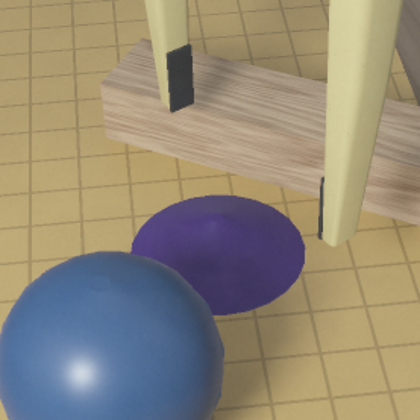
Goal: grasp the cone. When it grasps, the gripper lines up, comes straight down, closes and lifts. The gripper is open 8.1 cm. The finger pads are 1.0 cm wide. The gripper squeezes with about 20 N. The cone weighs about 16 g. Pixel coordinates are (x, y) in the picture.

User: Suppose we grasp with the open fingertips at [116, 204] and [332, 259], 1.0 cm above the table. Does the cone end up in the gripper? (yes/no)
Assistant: no
